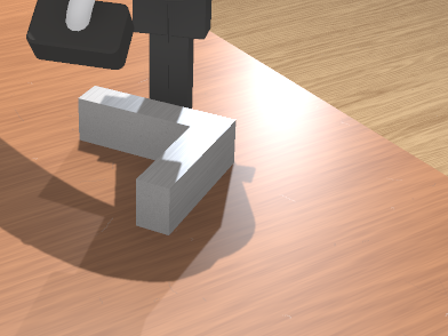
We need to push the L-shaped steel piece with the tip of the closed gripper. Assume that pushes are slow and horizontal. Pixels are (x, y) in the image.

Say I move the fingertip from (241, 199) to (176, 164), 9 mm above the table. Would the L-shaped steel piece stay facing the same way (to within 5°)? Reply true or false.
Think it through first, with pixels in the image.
In the image, it goes mostly left.
The center of mass is at (165, 148). Projected to the push's height, it's at (164, 158).
The push's line passes through the center of mass.
Pushing left, through the center of mass, slides it with almost no turn.
Answer: true
